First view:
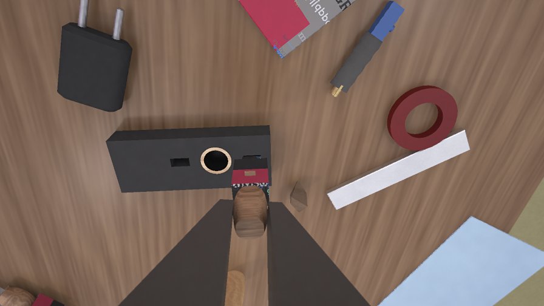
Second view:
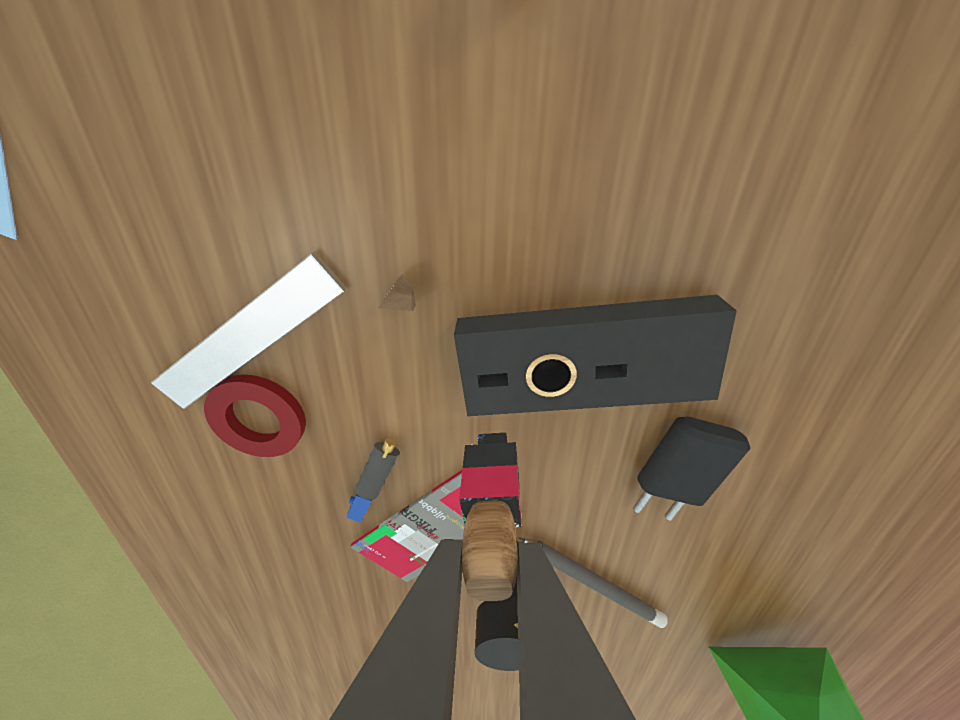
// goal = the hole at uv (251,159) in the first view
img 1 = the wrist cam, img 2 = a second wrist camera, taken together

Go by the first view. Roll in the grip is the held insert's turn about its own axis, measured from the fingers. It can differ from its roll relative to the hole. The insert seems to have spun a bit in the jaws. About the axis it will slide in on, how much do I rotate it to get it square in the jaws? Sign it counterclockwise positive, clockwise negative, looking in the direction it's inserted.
-7°
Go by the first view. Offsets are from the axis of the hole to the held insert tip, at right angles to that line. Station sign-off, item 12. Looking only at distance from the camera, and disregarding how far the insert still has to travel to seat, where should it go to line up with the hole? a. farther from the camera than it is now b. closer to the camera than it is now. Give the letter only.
a
